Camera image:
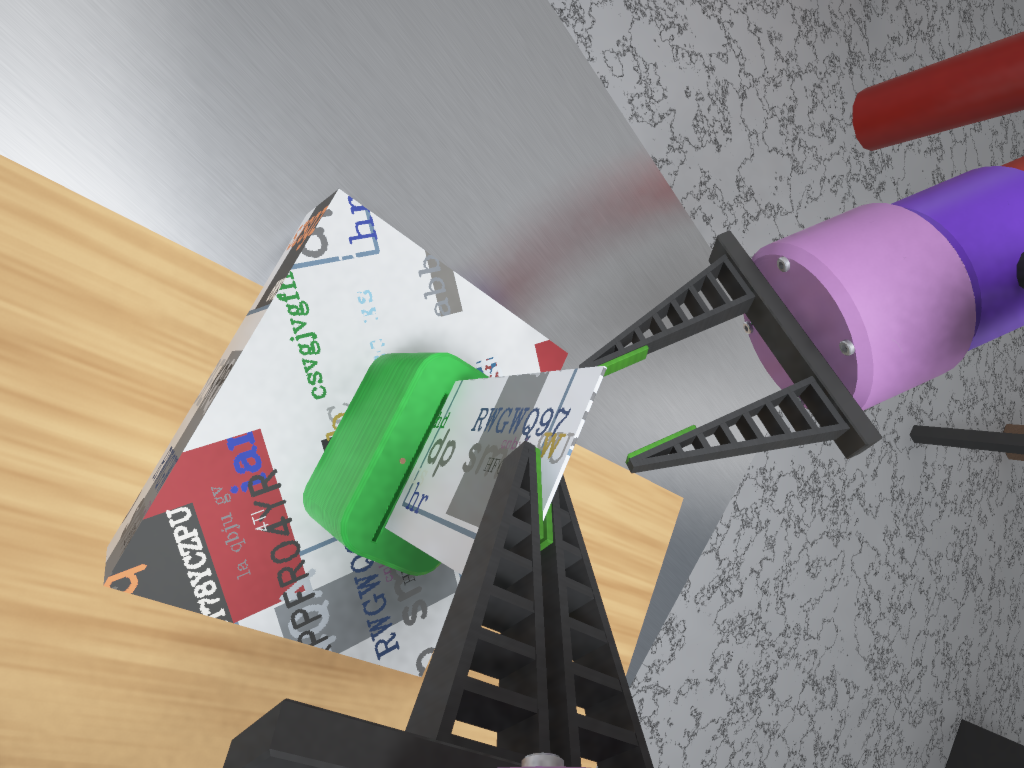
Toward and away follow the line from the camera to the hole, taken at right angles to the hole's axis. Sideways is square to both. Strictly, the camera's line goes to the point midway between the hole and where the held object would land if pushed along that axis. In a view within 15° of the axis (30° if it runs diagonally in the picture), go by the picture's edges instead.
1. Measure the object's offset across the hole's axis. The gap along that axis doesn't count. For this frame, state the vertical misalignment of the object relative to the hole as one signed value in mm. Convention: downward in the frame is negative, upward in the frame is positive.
+5.2 mm
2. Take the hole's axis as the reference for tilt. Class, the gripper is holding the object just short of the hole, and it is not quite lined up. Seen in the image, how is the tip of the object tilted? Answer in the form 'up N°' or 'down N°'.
down 2.1°
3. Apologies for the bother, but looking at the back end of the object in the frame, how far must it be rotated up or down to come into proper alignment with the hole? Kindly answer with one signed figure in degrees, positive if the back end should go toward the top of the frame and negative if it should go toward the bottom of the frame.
-2.1°
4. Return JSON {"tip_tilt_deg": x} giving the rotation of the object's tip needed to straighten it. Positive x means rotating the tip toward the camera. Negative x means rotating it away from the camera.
{"tip_tilt_deg": 5.7}
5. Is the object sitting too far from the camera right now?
Yes
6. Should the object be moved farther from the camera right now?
No
